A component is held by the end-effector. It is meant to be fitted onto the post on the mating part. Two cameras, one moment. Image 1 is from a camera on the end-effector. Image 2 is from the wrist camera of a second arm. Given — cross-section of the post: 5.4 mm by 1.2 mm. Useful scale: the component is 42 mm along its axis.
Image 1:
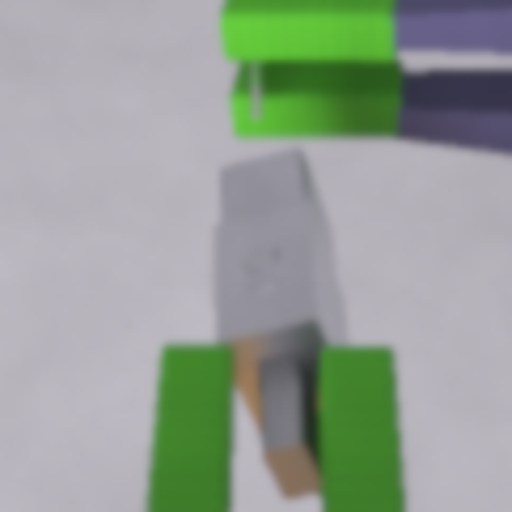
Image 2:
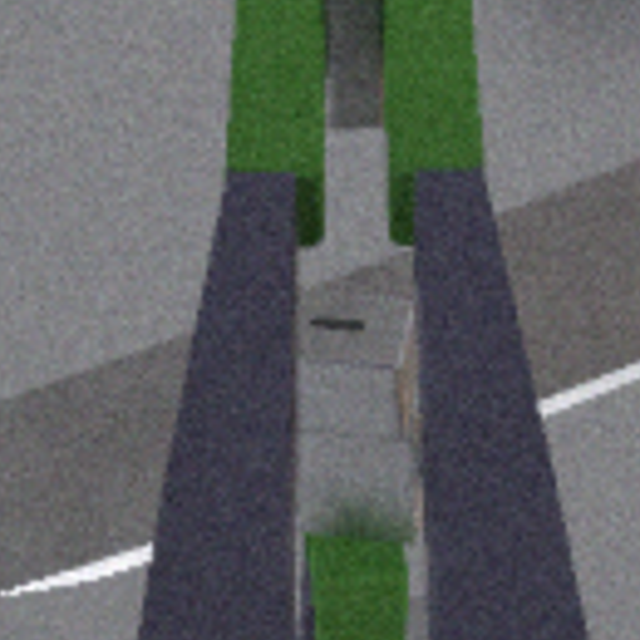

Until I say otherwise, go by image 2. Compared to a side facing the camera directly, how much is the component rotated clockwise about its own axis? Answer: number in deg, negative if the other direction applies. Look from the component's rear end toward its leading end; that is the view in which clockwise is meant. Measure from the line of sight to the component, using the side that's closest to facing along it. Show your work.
Across its leading end, its midline runs from (269, 317) to (408, 331)
Square to the camera, that would run from (267, 331) to (408, 317)
So it's rolled about 16° counterclockwise
Answer: -16

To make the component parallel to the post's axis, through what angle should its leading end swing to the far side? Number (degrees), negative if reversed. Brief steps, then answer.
Leading end at (338, 324)
30 mm back along its center line: (356, 502)
If it were straight, that would be at (346, 495)
The difference has a component of 7.4 px to the near side
At about 6.9 px/mm, that's 7.4 / 6.9 = 1.1 mm
Its rear end leans asin(1.1 / 30) = 2° that way, so its leading end points to the far side
Answer: -2

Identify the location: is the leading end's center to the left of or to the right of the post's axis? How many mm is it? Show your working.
Leading end at (338, 324), post at (356, 127)
Gap along the axis ≈ 24.2 mm
Pushed straight on, it lands at (330, 149)
Its miss has a component of 27.2 px left
Scale that way ≈ 10.69 px/mm
Offset = 27.2 / 10.69 = 2.5 mm
Answer: 2.5 mm left

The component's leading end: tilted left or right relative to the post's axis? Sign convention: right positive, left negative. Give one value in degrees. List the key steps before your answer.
Leading end at (338, 324)
30 mm back along its center line: (356, 502)
If it were straight, that would be at (346, 495)
The difference has a component of 9.9 px right
At about 8.67 px/mm, that's 9.9 / 8.67 = 1.1 mm
Its rear end leans asin(1.1 / 30) = 2° that way, so its leading end points left
Answer: -2

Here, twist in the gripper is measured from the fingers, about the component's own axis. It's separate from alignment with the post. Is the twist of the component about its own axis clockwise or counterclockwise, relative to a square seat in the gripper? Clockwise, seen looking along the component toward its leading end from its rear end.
counterclockwise

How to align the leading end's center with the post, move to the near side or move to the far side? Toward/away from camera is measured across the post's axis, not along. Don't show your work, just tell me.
far side

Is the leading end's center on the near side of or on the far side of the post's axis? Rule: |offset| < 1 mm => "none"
near side

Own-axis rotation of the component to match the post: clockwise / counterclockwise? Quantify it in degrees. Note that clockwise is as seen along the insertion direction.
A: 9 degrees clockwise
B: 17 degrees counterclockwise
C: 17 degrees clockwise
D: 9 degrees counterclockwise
C

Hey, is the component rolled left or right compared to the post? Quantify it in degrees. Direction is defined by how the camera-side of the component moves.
17 degrees left
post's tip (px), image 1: (256, 105)
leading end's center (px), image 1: (277, 200)
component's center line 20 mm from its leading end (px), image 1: (284, 316)
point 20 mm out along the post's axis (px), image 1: (254, 196)
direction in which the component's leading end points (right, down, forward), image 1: [-0.07, -0.70, 0.71]
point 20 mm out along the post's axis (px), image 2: (361, 273)
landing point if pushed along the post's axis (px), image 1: (277, 88)

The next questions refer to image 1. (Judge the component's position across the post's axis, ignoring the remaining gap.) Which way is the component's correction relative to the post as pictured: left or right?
Left

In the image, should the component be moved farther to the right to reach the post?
No
